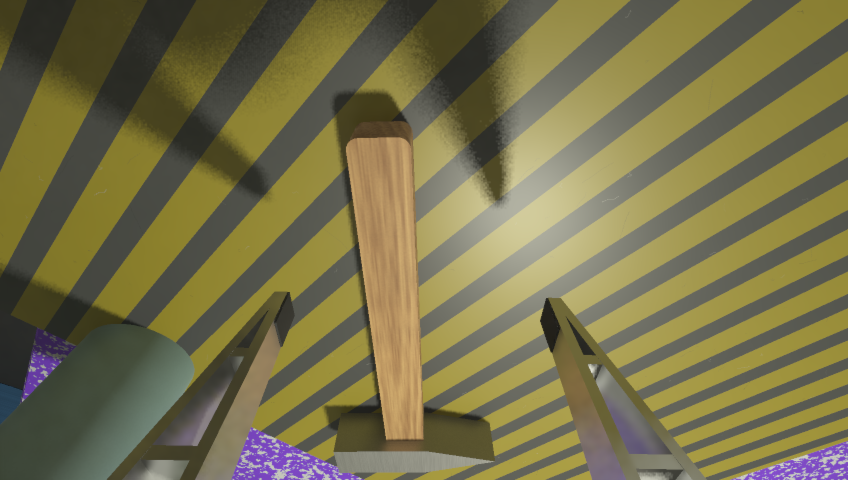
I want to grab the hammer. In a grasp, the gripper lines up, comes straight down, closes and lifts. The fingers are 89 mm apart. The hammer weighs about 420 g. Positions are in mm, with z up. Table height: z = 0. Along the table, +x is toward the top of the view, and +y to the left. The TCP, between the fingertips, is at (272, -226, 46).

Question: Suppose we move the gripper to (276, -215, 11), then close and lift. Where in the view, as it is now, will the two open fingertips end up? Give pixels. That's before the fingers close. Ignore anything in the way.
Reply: (289, 240) and (499, 245)

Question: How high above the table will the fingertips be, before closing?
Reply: 11 mm

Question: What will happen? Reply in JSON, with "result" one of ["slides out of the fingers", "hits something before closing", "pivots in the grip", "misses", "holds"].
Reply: {"result": "pivots in the grip"}
